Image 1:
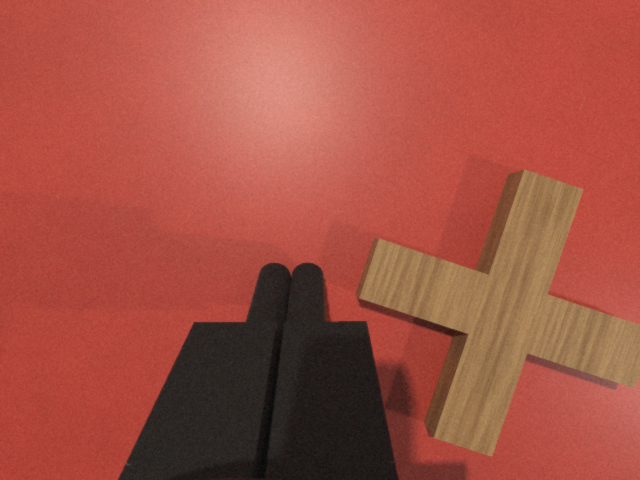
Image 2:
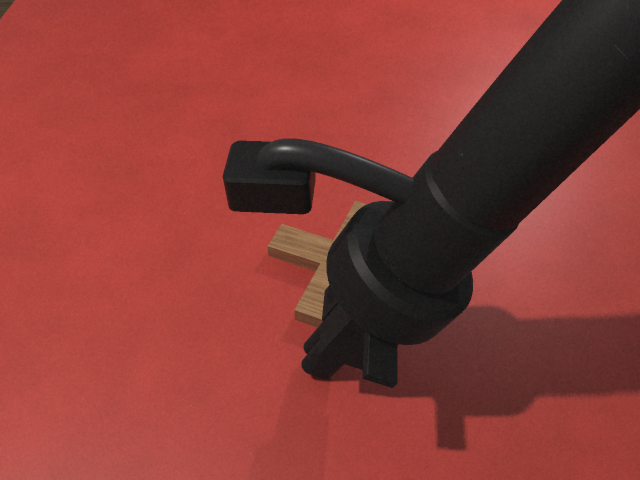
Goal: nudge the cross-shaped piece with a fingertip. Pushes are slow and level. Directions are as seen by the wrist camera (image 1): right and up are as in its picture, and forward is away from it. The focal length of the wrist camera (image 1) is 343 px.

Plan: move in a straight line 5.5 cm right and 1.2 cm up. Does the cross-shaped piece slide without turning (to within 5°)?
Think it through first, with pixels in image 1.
The push goes from [292, 284] to [427, 256].
In image 1, it goes mostly right.
The center of mass is at [500, 310].
The push's line passes above the center of mass.
Pushing right, above the center of mass, turns it clockwise.
Answer: No.

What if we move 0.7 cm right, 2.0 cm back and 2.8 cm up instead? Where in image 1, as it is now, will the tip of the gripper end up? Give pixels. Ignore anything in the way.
[306, 211]
